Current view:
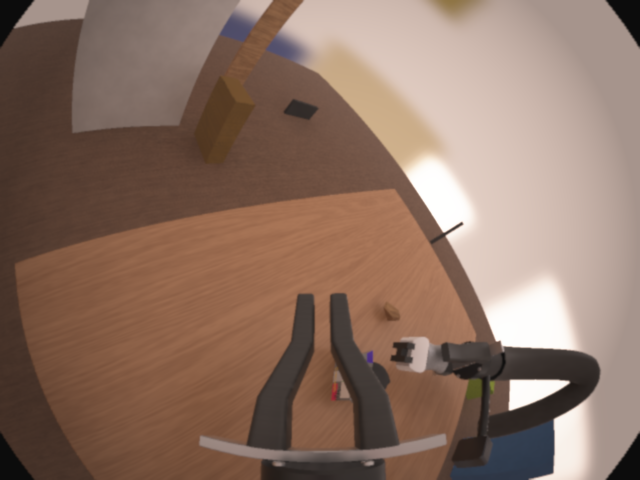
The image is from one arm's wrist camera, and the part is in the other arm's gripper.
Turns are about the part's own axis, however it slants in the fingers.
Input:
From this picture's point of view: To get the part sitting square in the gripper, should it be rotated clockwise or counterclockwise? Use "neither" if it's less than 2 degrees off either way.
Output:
counterclockwise
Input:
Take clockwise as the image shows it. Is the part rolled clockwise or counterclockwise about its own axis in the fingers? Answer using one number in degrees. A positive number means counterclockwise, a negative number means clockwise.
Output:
-18
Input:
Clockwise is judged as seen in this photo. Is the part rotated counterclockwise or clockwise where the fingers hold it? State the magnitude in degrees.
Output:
clockwise, 18 degrees
